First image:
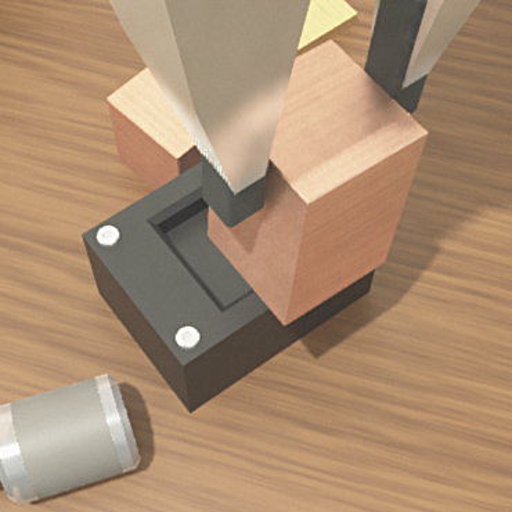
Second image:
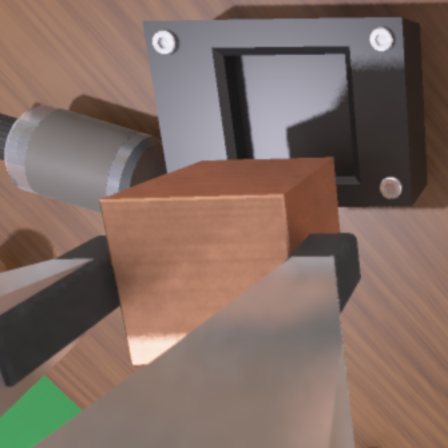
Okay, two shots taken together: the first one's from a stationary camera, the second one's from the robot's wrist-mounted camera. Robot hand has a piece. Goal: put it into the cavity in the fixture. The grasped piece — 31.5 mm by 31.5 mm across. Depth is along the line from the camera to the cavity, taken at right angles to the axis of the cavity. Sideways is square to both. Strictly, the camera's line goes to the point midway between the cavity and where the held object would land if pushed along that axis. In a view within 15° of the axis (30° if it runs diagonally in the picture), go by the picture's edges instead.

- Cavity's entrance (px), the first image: (237, 231)
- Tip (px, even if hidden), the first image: (295, 249)
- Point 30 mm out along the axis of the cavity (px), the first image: (235, 168)
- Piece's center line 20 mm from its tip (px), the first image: (304, 202)
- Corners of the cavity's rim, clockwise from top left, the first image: (156, 221), (249, 163), (319, 241), (223, 303)
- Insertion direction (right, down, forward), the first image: [0.03, 0.43, 0.90]
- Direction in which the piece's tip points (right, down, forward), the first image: [-0.03, 0.48, 0.88]
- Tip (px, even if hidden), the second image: (276, 221)
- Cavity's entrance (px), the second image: (288, 118)
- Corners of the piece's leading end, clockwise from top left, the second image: (204, 161), (332, 158), (343, 277), (222, 281)
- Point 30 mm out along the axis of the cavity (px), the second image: (245, 129)
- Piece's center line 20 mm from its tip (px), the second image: (252, 241)
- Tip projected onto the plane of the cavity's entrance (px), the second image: (301, 204)
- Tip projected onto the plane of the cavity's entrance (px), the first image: (292, 289)
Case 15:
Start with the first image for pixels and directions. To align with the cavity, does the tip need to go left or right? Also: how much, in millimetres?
15.6 mm left
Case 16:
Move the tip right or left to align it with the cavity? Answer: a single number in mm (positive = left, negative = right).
15.6
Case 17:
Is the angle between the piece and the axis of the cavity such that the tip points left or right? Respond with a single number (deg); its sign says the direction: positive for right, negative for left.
-3.3
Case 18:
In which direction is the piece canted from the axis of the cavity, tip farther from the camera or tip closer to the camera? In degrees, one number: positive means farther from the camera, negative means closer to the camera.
-3.1
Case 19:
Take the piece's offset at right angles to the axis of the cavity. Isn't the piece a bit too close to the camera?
Yes
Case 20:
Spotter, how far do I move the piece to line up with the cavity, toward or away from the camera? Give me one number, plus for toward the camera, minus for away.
-17.9 mm
